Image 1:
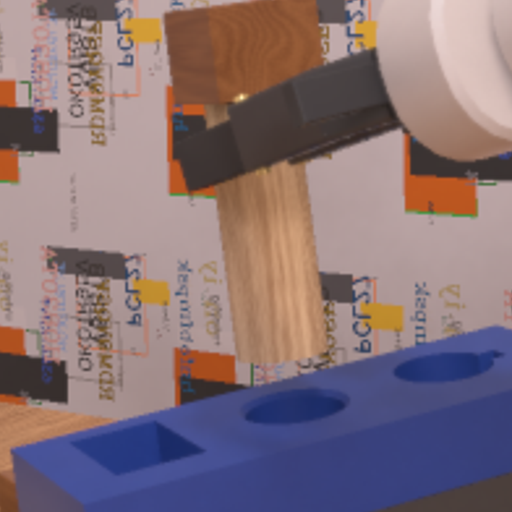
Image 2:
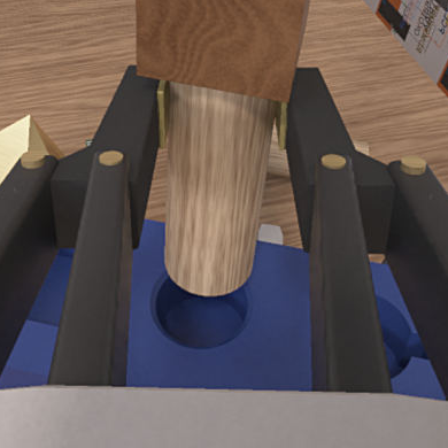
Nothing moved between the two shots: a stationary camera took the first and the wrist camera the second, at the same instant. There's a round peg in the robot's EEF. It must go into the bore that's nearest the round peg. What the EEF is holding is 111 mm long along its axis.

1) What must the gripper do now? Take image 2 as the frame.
Swing the round peg's tail end 4 deg left and 4 deg towards the camera, pivoting on its tip. Shift the round peg 2.6 mm left and 5.8 mm towards the camera. Then guide it straight in.
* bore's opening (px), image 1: (294, 406)
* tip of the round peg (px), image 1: (282, 353)
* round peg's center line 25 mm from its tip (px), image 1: (272, 274)
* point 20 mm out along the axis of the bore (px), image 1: (286, 343)
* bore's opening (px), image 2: (201, 300)
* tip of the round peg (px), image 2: (208, 259)
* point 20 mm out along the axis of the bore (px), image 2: (200, 265)
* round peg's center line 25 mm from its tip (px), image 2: (213, 205)
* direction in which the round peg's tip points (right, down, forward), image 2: [-0.06, 0.80, 0.60]
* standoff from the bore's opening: 15.3 mm
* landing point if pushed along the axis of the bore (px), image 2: (208, 285)
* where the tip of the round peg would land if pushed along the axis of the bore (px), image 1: (288, 400)
